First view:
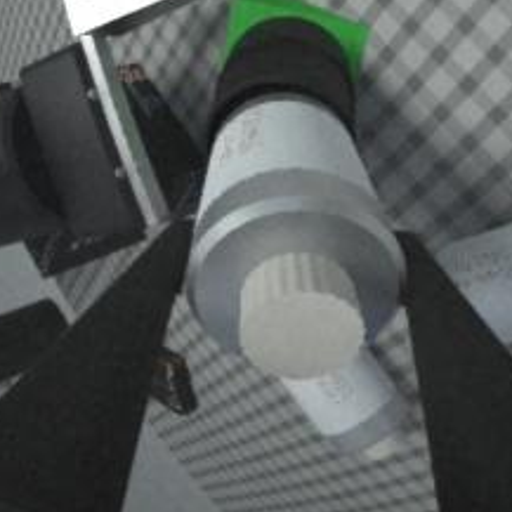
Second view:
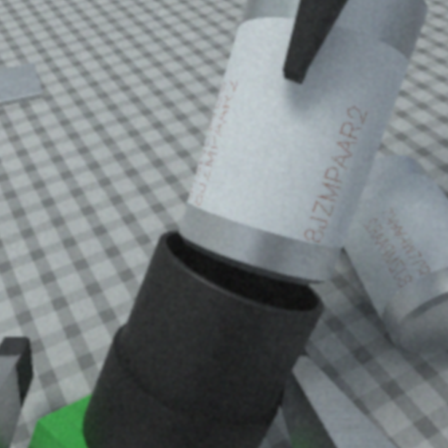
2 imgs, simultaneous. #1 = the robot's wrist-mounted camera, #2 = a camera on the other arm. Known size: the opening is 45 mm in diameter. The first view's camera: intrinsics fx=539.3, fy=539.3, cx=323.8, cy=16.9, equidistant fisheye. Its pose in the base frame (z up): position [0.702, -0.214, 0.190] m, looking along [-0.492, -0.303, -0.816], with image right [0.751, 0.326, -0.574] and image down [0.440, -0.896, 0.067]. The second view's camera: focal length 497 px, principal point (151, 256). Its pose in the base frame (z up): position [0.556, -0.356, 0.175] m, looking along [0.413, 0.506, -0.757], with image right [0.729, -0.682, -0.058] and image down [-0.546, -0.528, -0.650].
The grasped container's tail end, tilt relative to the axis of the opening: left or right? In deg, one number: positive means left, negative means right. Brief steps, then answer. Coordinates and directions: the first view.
Leading end at (283, 157)
50 mm back along its center line: (291, 242)
If it were straight, that would be at (272, 263)
The difference has a component of 17.0 px right
At about 4.5 px/mm, that's 17.0 / 4.5 = 3.8 mm
Its tail end leans asin(3.8 / 50) = 4° that way, so its leading end points left
Final answer: -4
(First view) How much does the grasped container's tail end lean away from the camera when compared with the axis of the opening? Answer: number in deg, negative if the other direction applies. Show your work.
If it were straight, the grasped container would be seen about 30° from end-on
It's seen about 23° from end-on
Its tail end leans 30 - 23 = 7° closer to the camera, so its leading end points farther from the camera
Final answer: -7
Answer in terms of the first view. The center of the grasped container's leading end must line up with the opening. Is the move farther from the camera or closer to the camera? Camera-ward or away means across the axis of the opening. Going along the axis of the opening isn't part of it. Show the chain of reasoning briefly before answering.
The first view: leading end at (283, 157), opening at (278, 149)
The second view: leading end at (250, 259), opening at (241, 267)
Let g be the gap along the axis, d the offset away from the first view's camera, and s the offset to the right in the first view
s ≈ 1.6 mm
In the first view it looks 2.4 mm out along the axis: 0.48 g + 0.88 d - 0.01 s = 2.4
In the second view it looks 3.3 mm out along the axis: 0.96 g - 0.06 d + 0.27 s = 3.3
Solving: g = 3.1 mm, d = 1.1 mm
Final answer: closer
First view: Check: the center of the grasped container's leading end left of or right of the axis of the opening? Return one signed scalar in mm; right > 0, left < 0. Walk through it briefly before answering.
Leading end at (283, 157), opening at (278, 149)
Gap along the axis ≈ 3.0 mm
Pushed straight in, it lands at (283, 152)
Its miss has a component of 5.3 px right
Scale that way ≈ 3.22 px/mm
Offset = 5.3 / 3.22 = 1.6 mm
Final answer: 1.6
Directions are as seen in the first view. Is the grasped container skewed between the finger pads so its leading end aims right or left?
left
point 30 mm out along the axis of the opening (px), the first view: (271, 203)
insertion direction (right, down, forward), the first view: [-0.02, -0.25, 0.97]
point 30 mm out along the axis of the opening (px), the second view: (287, 165)
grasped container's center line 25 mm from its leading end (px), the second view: (279, 171)
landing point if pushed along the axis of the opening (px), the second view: (246, 268)
